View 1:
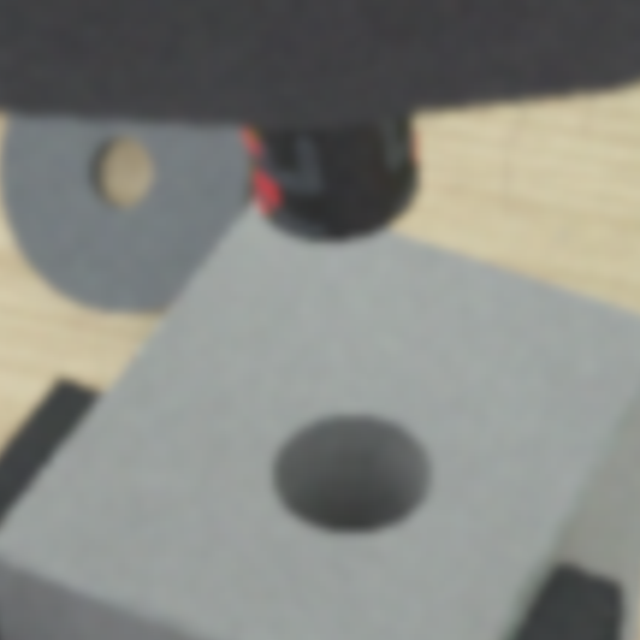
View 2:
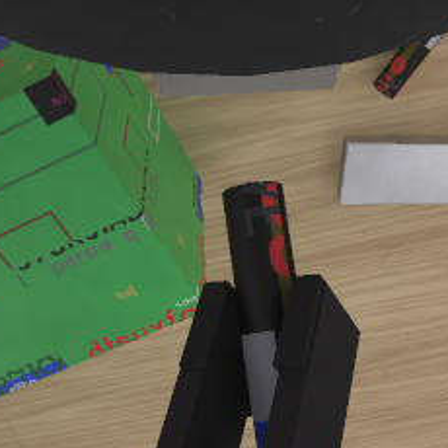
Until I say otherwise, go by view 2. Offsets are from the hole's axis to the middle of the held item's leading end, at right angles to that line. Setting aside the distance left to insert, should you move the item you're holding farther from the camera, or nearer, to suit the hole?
Nearer
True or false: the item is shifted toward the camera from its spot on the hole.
False
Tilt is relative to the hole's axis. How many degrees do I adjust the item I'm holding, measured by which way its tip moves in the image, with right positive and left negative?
5°
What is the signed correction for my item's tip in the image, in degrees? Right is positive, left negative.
5°
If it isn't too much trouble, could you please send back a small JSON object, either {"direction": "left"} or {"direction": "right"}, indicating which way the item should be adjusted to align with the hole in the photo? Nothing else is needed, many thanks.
{"direction": "left"}
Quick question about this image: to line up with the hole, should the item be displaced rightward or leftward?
It should be displaced leftward.
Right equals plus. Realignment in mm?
-2.2 mm
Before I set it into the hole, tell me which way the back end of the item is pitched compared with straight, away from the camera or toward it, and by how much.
Toward the camera by 3°
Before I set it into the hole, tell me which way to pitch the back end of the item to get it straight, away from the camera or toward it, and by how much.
Away from the camera by 3°
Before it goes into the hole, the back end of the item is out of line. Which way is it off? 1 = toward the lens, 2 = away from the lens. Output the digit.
1
